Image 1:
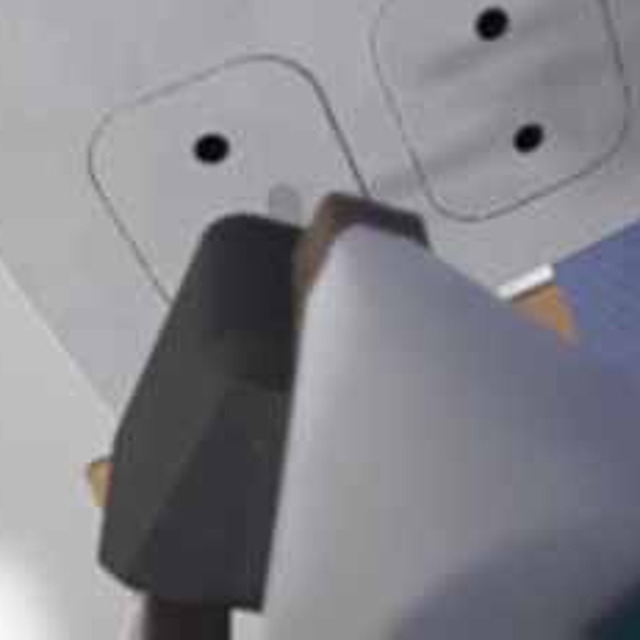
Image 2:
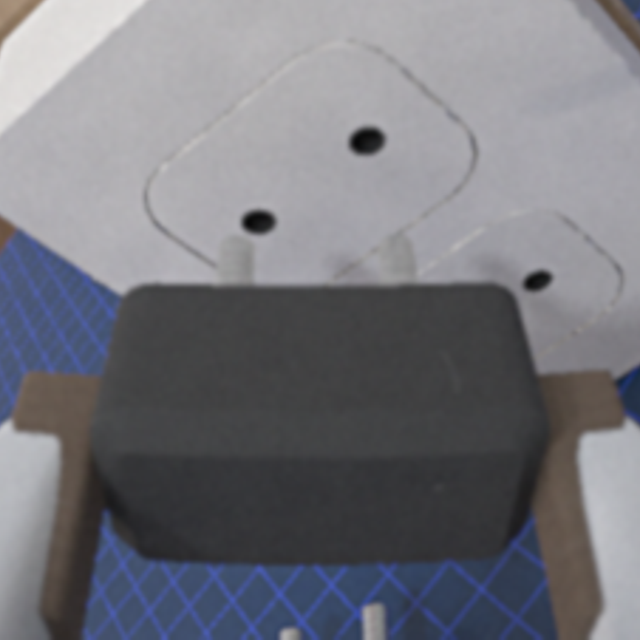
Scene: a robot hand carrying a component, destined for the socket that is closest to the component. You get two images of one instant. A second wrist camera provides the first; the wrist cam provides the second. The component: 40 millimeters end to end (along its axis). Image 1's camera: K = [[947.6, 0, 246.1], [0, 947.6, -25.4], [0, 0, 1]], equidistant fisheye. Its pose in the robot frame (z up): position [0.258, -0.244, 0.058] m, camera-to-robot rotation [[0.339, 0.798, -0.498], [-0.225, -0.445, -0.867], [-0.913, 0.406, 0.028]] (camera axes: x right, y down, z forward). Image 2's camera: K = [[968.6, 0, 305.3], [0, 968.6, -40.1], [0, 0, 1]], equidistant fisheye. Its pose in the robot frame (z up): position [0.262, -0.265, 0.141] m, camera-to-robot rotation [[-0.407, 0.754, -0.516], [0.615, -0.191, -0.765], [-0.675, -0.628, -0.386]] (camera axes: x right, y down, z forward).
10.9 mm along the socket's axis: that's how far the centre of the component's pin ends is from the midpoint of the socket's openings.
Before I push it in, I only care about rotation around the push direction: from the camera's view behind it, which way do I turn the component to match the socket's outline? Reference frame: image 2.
Counterclockwise
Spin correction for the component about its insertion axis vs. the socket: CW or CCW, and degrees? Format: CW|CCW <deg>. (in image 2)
CCW 43
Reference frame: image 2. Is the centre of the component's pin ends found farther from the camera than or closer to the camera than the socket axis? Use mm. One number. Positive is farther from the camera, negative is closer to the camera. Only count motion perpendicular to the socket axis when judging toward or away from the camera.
+1
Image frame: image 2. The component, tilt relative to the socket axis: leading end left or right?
right
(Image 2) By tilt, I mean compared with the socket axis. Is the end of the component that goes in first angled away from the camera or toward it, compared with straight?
away
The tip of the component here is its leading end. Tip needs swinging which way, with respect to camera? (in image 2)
Toward the camera.
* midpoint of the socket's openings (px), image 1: (240, 204)
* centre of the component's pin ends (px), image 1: (256, 255)
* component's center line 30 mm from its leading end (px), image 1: (258, 440)
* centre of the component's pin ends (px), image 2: (316, 246)
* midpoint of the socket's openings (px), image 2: (311, 183)
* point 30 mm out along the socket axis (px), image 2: (335, 363)
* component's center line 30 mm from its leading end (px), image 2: (319, 435)
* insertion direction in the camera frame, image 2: [-0.08, -0.46, 0.89]
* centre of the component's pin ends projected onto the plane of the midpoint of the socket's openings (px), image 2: (309, 188)
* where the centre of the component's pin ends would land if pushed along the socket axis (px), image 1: (245, 207)
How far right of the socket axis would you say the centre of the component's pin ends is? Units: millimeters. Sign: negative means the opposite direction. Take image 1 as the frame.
+1
